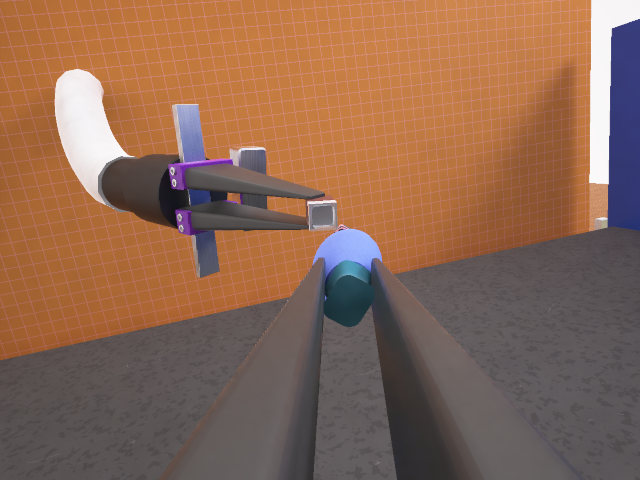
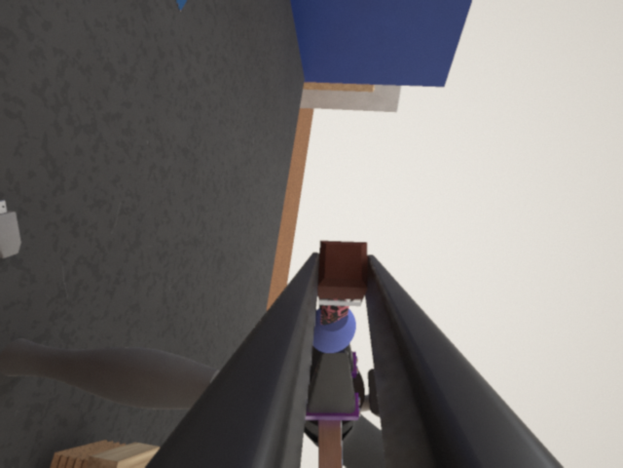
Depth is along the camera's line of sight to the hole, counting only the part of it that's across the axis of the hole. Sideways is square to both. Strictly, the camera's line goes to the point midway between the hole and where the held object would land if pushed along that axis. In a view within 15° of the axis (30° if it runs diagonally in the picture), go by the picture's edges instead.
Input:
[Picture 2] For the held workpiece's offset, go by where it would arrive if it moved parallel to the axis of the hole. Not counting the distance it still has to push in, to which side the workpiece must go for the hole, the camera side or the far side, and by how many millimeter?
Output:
To the camera side, 4.2 mm.

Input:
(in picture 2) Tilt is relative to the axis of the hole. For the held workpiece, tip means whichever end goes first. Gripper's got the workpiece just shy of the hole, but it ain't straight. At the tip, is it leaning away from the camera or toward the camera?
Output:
Away

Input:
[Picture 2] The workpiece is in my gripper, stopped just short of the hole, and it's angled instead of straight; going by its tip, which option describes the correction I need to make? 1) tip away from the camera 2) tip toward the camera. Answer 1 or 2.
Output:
2

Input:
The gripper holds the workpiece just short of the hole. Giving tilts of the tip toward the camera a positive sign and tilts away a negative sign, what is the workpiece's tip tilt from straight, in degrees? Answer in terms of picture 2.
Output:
-9°

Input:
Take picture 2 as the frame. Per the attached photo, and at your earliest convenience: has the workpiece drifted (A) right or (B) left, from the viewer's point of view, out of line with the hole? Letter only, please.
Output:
B
